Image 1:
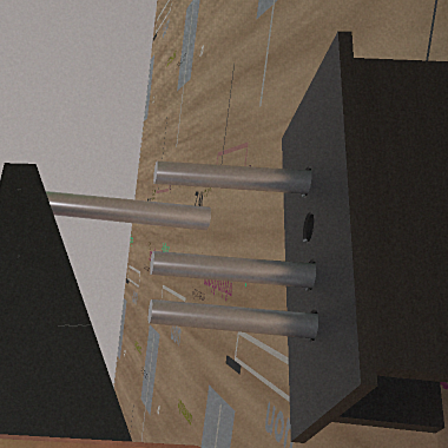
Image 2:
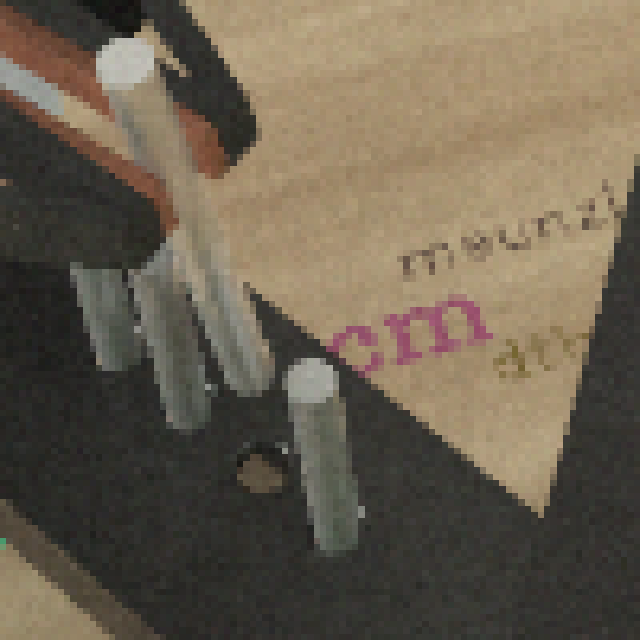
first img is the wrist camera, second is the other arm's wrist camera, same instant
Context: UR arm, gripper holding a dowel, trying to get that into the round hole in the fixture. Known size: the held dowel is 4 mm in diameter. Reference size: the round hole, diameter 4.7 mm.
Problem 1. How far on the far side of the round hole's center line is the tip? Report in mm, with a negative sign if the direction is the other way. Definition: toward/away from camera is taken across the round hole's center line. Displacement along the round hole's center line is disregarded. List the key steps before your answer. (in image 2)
Image 2: tip at (250, 372), round hole at (262, 465)
Image 1: tip at (207, 218), round hole at (308, 227)
Let g be the gap along the axis, d the offset away from image 2's camera, and s the offset to the right in image 2
s ≈ 0.7 mm
In image 2 it looks 7.5 mm out along the axis: 0.48 g + 0.88 d = 7.5
In image 1 it looks 15.6 mm out along the axis: 0.96 g + 0.02 d + 0.28 s = 15.6
Solving: g = 16.1 mm, d = -0.2 mm
=> -0.2
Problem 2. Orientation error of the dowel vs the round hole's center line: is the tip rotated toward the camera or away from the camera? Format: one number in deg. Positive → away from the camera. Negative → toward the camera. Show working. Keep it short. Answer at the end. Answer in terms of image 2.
If it were straight, the dowel would be seen about 31° from end-on
It's seen about 29° from end-on
Its tail end leans 31 - 29 = 2° toward the camera, so its tip points away from the camera
=> 2
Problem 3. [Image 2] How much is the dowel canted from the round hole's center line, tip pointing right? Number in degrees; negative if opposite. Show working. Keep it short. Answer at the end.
Tip at (250, 372)
30 mm back along its center line: (174, 184)
If it were straight, that would be at (206, 165)
The difference has a component of 34.7 px left
At about 13.99 px/mm, that's 34.7 / 13.99 = 2.5 mm
Its tail end leans asin(2.5 / 30) = 5° that way, so its tip points right
=> 5
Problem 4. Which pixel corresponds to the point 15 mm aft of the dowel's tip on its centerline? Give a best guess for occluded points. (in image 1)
(118, 209)
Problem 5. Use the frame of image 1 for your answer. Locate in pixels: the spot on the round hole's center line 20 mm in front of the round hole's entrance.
(183, 218)
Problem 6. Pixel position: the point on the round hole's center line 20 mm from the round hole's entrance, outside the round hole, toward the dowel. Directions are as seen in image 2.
(235, 347)
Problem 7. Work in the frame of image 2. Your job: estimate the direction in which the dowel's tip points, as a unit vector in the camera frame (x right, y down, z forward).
[0.12, 0.52, 0.84]
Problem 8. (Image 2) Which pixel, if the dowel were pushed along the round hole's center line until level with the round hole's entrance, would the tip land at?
(271, 466)
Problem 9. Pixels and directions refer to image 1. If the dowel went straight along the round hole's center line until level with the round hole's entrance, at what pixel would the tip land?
(307, 226)
